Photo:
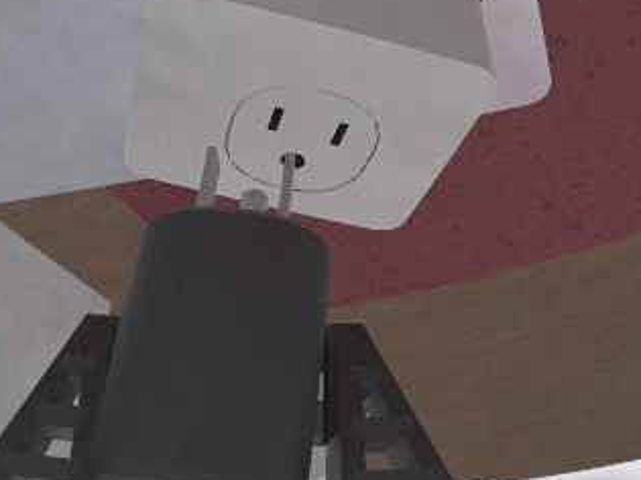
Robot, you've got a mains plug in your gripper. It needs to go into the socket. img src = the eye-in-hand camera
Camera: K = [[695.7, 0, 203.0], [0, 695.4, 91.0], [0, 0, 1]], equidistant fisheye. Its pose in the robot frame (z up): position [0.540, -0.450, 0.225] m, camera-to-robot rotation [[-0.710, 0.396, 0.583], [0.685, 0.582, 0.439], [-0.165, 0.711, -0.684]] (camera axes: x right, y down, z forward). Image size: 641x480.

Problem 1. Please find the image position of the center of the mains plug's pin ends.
(253, 176)
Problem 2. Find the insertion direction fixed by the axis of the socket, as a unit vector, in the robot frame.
[0.00, 0.00, -1.00]
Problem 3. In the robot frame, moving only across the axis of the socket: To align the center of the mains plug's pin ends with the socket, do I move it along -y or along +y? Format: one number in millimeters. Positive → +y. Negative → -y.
12
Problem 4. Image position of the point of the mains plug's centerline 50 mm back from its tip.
(205, 469)
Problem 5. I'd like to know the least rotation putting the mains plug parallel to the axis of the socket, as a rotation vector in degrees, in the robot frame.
[3, -3, 0]
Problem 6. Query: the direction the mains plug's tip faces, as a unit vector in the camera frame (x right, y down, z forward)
[0.17, -0.76, 0.63]
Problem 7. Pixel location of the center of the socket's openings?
(300, 143)
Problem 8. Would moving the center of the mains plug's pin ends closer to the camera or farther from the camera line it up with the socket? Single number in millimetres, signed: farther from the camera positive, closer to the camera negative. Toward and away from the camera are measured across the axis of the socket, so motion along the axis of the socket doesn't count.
9
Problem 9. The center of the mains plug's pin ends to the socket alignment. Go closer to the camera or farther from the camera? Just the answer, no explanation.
farther
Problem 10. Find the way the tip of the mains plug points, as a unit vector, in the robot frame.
[-0.05, -0.05, -1.00]
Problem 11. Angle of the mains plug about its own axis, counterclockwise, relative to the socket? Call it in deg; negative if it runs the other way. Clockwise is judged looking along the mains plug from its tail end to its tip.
15
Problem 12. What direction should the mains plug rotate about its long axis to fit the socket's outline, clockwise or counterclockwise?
clockwise
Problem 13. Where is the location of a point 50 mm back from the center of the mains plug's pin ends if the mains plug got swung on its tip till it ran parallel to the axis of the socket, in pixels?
(206, 464)
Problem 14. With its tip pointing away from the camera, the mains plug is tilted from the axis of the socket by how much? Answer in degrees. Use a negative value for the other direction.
-4
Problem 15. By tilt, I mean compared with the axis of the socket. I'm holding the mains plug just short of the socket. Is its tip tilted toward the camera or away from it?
Toward the camera.
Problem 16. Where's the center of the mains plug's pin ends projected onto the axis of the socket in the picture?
(293, 211)
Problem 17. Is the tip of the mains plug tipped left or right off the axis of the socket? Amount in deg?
0 deg
